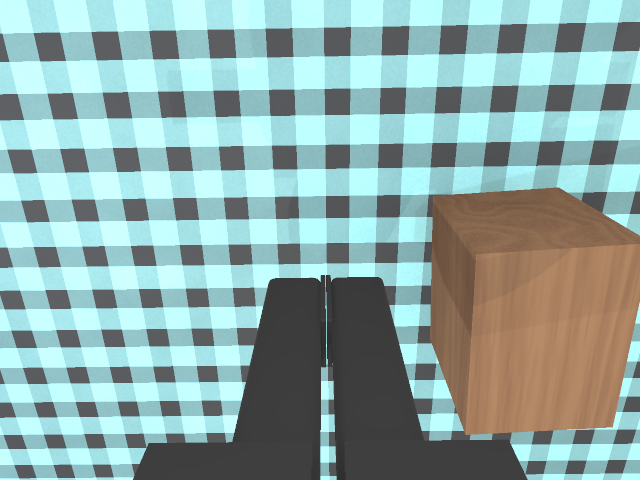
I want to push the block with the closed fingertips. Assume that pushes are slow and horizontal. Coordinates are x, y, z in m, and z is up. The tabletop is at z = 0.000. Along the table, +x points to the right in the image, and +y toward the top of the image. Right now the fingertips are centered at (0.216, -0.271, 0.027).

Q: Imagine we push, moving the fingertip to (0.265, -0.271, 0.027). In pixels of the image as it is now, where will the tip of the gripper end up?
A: (505, 295)

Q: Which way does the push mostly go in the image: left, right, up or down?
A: right

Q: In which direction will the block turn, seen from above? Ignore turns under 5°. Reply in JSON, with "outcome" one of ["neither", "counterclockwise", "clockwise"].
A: {"outcome": "clockwise"}
